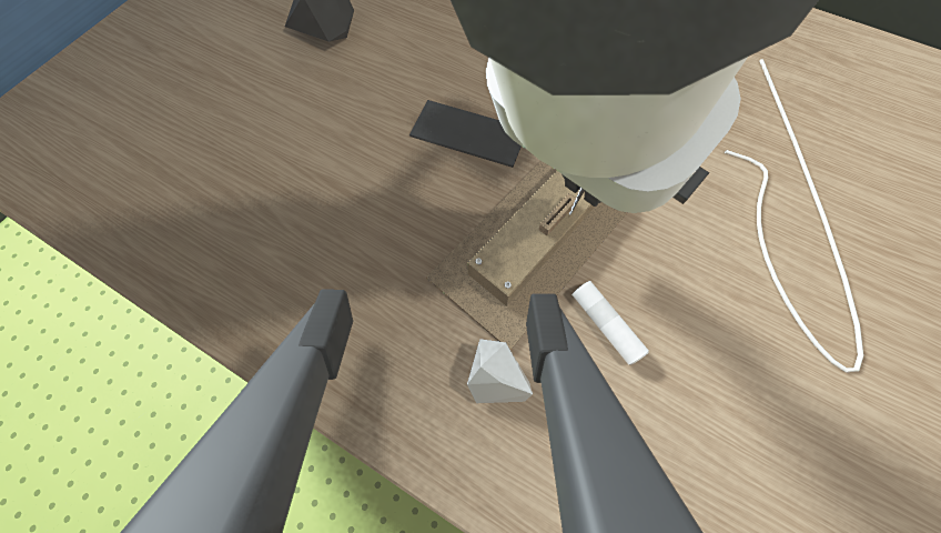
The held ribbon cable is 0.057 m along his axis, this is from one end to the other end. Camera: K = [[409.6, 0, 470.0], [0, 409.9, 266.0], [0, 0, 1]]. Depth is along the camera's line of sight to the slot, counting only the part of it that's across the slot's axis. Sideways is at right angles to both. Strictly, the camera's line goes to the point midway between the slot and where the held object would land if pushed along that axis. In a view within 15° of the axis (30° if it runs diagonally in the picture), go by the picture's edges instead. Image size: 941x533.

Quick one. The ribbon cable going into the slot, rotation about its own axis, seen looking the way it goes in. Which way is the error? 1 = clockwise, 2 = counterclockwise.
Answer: 2
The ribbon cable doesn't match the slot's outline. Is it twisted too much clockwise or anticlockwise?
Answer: anticlockwise
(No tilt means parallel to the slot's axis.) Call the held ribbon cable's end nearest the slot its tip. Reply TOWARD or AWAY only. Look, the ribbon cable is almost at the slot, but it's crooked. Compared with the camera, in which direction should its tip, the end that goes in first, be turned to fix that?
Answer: TOWARD
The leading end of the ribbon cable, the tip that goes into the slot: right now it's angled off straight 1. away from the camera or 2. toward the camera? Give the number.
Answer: 1
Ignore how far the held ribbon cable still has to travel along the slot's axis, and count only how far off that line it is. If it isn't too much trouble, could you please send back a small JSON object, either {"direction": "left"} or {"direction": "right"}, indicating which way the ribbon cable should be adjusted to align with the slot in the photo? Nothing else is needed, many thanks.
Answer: {"direction": "left"}
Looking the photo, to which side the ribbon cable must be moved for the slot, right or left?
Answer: Left
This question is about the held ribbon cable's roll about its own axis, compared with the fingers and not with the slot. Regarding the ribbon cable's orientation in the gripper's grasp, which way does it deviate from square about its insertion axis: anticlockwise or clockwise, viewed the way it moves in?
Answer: Anticlockwise
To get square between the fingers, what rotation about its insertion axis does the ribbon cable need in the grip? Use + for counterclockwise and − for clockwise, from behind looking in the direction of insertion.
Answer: -17°
